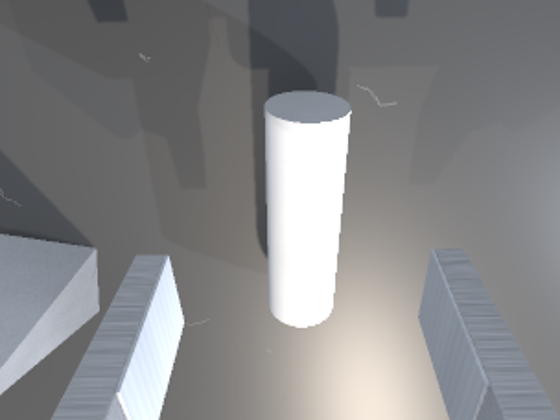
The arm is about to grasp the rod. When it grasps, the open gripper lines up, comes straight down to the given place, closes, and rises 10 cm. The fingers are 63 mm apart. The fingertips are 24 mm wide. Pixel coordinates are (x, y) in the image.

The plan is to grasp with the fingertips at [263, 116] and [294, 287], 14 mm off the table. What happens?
A finger hits the rod on the way in.
